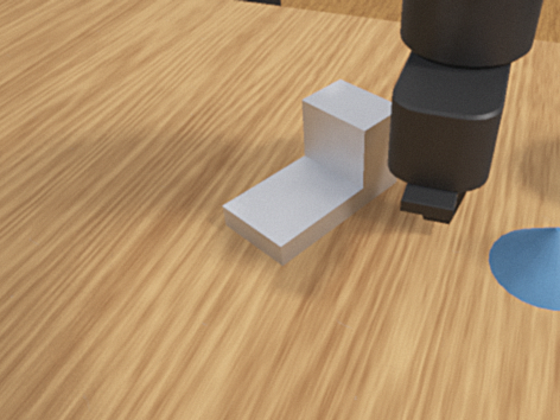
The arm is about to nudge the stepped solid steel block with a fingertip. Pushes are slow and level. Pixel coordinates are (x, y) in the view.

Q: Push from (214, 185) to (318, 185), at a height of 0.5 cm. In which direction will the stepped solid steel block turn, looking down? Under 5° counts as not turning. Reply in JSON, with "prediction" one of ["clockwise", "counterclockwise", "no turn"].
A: {"prediction": "counterclockwise"}
